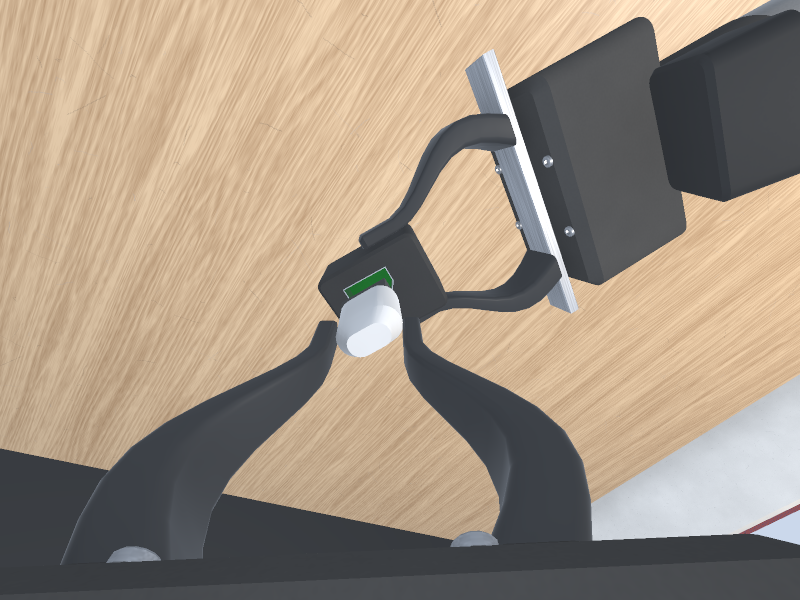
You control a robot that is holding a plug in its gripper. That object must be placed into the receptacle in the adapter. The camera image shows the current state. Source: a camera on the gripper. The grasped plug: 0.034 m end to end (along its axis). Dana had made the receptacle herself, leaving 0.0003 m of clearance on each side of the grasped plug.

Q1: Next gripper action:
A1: It's lined up and straight, so guide it straight in.
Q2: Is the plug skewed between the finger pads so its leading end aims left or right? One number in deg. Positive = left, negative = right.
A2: 3
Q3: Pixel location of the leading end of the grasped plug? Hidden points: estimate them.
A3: [370, 300]
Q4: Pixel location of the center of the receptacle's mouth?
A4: [370, 289]
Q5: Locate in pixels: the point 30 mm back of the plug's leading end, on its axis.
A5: [369, 334]
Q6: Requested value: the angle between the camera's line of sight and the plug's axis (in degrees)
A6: 22°
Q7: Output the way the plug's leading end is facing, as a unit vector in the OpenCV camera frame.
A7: [-0.07, -0.38, 0.92]
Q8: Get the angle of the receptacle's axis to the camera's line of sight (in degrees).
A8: 21°
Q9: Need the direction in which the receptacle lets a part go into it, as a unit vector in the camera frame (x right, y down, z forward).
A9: [-0.04, -0.39, 0.92]
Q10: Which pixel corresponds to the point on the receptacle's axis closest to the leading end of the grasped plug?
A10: [369, 300]
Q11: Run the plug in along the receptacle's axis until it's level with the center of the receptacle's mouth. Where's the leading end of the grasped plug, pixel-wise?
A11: [371, 289]
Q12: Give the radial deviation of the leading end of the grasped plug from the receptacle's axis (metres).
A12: 0.0001 m
